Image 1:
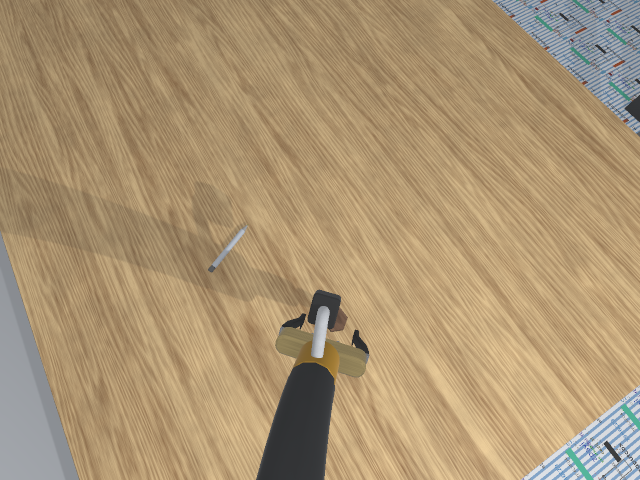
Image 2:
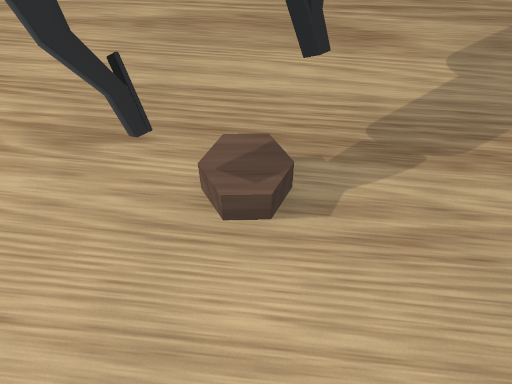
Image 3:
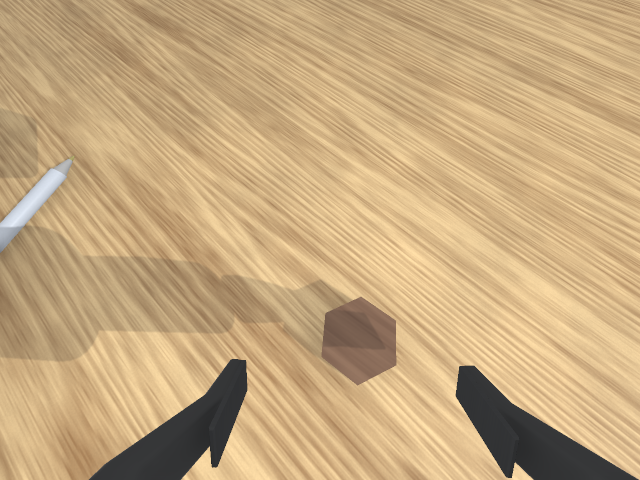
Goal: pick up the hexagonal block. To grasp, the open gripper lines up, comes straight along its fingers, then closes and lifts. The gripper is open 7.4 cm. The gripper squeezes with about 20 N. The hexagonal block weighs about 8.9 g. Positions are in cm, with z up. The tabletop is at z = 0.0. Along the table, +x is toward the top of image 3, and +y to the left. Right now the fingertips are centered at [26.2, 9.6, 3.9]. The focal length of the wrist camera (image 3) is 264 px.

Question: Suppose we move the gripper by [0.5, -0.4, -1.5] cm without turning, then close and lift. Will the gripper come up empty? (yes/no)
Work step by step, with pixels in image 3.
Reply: Open fingertips: [267, 359] and [446, 364]
Their height above the table: 2.3 cm
Way in: clear.
Between the pads: nothing. They close 0.5 cm short of it.
Answer: yes

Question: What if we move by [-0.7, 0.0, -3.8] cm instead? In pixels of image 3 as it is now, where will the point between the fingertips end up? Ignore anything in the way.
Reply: [344, 389]

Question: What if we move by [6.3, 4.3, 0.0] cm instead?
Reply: [248, 221]

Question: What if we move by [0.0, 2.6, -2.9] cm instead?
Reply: [288, 373]

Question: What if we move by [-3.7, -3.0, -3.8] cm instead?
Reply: [417, 468]

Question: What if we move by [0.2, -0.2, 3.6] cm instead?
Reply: [372, 377]

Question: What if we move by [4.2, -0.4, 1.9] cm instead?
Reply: [362, 247]
